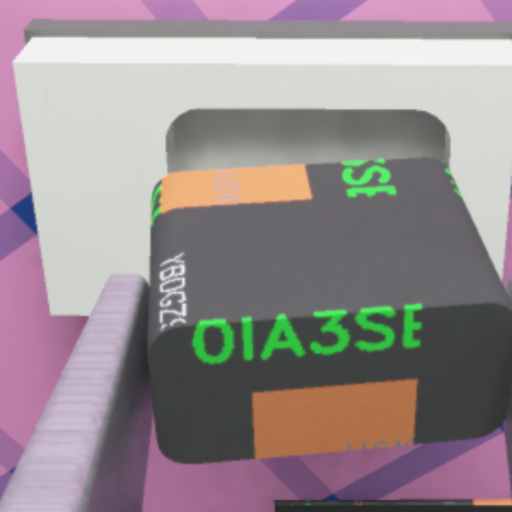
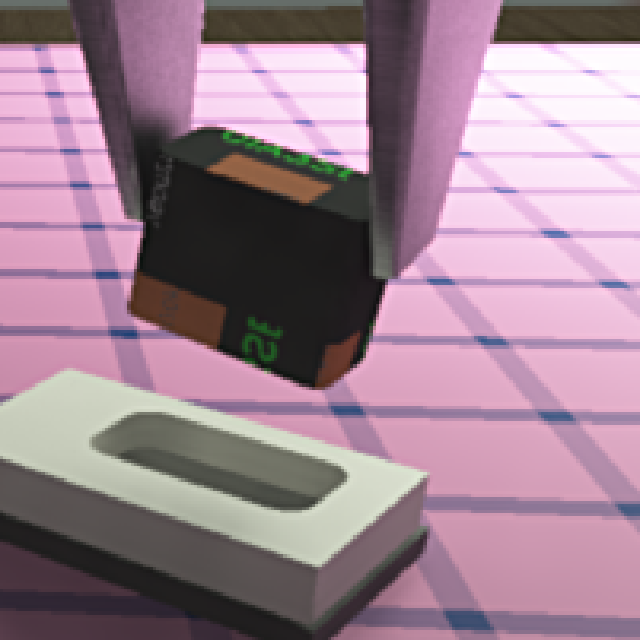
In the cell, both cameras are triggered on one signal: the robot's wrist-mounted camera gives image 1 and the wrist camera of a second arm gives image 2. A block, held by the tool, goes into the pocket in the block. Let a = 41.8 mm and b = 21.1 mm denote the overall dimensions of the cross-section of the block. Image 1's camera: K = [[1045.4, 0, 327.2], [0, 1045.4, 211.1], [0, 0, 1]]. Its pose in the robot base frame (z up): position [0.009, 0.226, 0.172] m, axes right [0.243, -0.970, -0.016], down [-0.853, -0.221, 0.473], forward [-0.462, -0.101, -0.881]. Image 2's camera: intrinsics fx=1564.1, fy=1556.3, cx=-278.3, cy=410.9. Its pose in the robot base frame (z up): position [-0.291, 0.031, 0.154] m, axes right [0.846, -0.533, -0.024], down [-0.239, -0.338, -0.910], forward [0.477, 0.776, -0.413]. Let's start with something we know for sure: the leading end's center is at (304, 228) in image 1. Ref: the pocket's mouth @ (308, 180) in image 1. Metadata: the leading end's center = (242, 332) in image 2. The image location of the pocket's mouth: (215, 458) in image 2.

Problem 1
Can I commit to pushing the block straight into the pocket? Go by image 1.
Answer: No. Tilt the block's back end 8.5 degrees left and 2.9 degrees to the near side, pivoting on its leading end. Move the block 4.8 mm to the far side. Then slide it straight in.
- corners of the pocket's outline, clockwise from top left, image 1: (162, 107), (453, 109), (444, 248), (173, 246)
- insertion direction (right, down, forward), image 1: [0.02, -0.47, 0.88]
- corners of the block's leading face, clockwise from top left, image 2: (118, 311), (174, 277), (372, 355), (320, 395)
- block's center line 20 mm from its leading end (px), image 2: (266, 238)
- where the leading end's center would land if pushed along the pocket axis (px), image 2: (228, 450)
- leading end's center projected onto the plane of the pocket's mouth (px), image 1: (309, 153)
